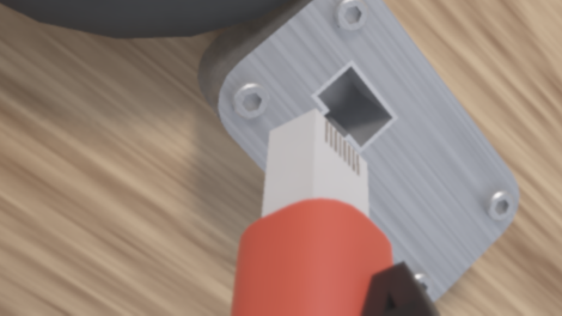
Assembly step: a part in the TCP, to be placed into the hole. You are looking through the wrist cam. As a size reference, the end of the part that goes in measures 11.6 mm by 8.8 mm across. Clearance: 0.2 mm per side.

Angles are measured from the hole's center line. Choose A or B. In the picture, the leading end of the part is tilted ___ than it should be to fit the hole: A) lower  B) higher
B

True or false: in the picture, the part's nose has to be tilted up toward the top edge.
False

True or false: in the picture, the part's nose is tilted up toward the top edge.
True

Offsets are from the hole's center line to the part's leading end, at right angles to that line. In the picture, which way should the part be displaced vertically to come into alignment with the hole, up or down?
Down

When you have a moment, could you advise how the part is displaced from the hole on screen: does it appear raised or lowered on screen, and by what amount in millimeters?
Raised, 5.0 mm

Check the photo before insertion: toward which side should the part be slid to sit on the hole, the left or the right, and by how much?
The right, 14.2 mm

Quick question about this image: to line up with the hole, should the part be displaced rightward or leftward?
It should be displaced rightward.

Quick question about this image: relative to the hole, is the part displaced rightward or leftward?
It's displaced leftward.

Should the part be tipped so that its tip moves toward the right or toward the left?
Its tip should move toward the left.

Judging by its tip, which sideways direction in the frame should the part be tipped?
Left
